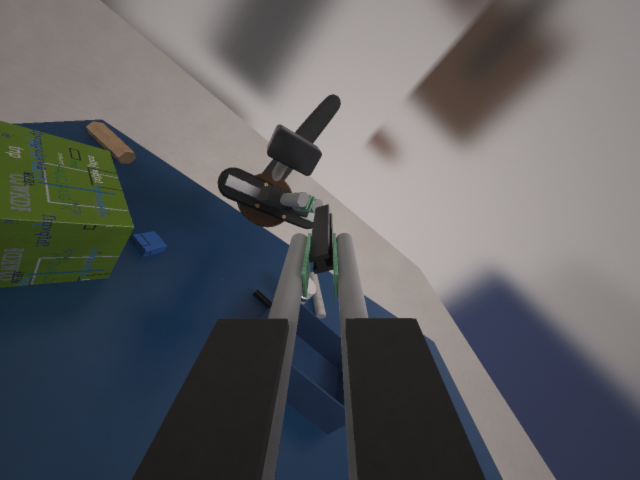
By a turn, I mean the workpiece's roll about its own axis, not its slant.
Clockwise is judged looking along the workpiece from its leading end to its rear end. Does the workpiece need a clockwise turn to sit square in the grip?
no
